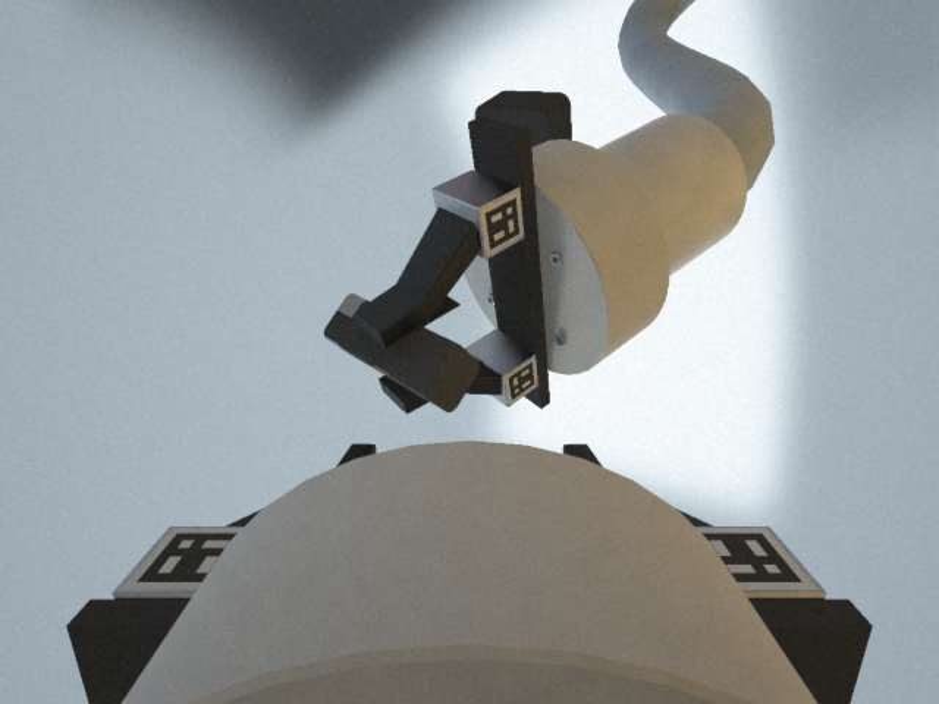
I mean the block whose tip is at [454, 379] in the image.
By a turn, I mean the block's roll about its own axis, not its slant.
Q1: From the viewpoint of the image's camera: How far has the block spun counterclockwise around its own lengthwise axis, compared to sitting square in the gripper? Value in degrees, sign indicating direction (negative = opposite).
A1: 28

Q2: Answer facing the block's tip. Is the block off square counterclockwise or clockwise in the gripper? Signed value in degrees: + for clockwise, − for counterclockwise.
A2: -28
